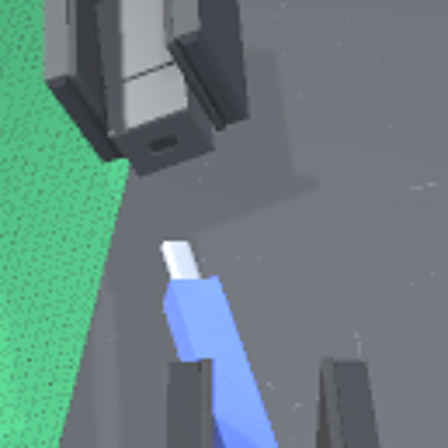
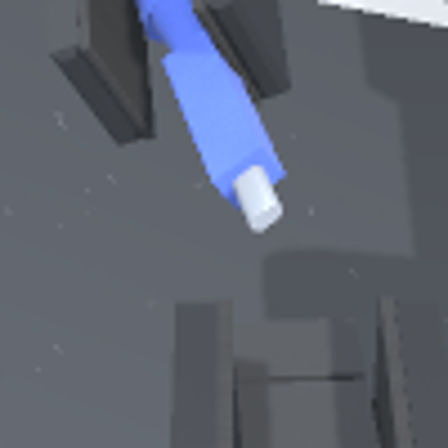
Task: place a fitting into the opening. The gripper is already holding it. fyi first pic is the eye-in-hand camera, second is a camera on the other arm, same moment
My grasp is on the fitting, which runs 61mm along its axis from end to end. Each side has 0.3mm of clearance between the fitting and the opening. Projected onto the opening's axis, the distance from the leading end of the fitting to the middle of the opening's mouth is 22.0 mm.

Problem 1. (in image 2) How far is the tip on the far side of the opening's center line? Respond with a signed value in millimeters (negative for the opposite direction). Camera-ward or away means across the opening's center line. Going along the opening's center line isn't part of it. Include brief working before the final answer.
Image 2: tip at [266, 218], opening at [290, 359]
Image 1: tip at [175, 245], opening at [163, 145]
Let g be the gap along the axis, d the offset away from image 2's camera, and s the offset to the right in image 2
s ≈ -0.4 mm
In image 2 it looks 16.0 mm out along the axis: 0.61 g - 0.79 d = 16.0
In image 1 it looks 14.1 mm out along the axis: 0.74 g + 0.66 d + 0.12 s = 14.1
Solving: g = 22.0 mm, d = -3.3 mm
Final answer: -3.3
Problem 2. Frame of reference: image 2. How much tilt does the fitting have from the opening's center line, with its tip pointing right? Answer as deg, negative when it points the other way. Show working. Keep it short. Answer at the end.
Tip at [266, 218]
50 mm back along its center line: [179, 18]
If it were straight, that would be at [236, 12]
The difference has a component of 57.3 px left
At about 7.54 px/mm, that's 57.3 / 7.54 = 7.6 mm
Its back end leans asin(7.6 / 50) = 9° that way, so its tip points right
Final answer: 9
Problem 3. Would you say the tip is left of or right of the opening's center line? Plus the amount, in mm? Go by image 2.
Left, 0.4 mm
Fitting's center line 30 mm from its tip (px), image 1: [231, 413]
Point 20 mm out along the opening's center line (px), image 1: [176, 248]
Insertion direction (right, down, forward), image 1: [-0.12, -0.86, 0.50]
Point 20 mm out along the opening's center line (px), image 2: [274, 251]
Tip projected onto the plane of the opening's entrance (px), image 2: [283, 335]
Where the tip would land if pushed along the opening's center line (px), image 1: [160, 130]
